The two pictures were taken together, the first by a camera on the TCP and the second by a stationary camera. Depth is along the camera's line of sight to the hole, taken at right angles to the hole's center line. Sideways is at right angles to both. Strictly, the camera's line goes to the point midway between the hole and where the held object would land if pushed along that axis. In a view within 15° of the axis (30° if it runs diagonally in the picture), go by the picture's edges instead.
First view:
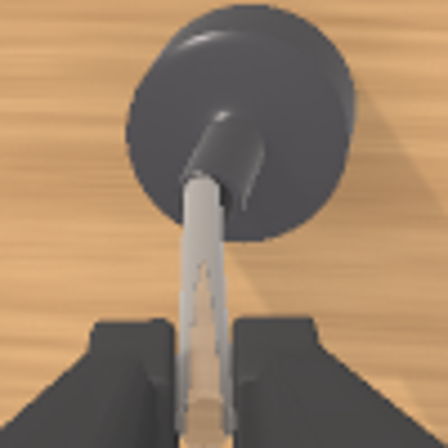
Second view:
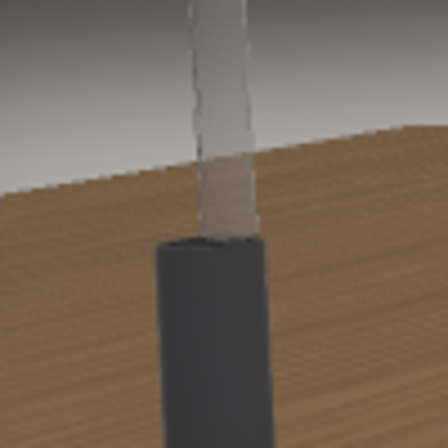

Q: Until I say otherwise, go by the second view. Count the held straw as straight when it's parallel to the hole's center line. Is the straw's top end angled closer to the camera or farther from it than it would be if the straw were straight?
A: It's angled closer to the camera.
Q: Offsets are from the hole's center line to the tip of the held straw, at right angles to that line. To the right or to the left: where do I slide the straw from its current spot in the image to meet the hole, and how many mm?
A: To the left, 2.1 mm
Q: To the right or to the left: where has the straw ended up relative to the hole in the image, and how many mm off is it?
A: To the right, 2.1 mm
